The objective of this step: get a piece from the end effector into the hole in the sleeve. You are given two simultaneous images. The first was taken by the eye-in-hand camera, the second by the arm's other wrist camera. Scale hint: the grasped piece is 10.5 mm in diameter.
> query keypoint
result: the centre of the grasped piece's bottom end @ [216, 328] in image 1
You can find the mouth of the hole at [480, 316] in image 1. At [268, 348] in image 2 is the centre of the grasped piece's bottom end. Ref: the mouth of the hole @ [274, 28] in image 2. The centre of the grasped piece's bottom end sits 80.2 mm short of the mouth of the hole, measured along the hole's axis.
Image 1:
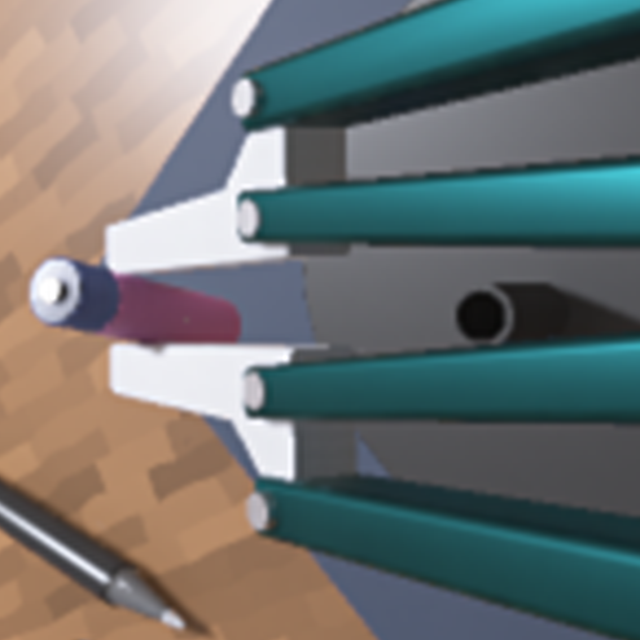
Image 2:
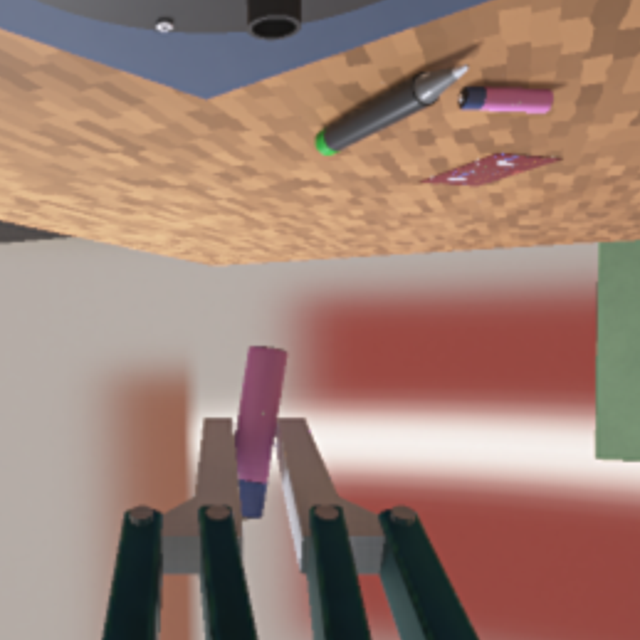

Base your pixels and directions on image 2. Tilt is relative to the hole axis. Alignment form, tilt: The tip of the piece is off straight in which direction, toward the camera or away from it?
The tip is off straight by 7.0° away from the camera.

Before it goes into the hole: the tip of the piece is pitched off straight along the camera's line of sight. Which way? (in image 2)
Away from the lens

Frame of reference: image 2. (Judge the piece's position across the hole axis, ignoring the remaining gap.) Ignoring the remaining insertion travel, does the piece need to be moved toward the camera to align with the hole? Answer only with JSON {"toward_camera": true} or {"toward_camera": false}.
{"toward_camera": true}

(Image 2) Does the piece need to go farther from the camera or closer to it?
Closer to the camera, by 5.5 mm.
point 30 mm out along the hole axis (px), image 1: [403, 322]
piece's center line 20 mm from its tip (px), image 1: [148, 312]
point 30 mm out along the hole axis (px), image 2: [274, 150]
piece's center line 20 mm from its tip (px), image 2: [256, 423]
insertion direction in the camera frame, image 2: [-0.01, -1.00, -0.05]
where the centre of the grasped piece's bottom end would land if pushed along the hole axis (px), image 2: [266, 38]
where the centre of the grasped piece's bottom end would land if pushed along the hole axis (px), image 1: [454, 311]

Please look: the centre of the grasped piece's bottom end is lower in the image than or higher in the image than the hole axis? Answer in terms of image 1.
higher
